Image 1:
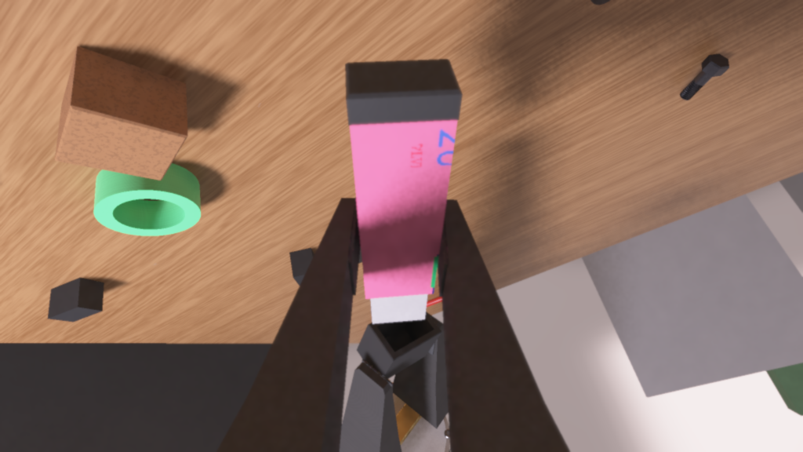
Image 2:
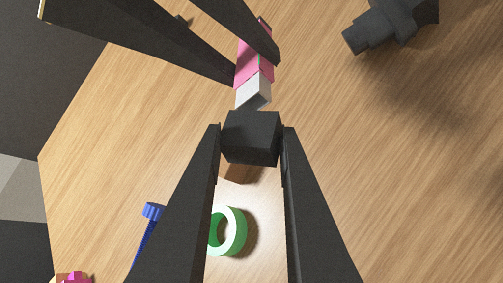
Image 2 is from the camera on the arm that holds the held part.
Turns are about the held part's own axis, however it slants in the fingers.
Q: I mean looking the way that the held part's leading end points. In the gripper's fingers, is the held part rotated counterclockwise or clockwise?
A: counterclockwise
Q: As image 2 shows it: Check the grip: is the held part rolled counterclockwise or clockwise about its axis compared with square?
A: counterclockwise
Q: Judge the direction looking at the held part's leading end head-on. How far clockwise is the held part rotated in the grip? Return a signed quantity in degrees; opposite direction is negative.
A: 16
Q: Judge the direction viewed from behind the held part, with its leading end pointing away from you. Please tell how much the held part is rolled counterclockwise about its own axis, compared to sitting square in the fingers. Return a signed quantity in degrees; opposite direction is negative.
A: 16
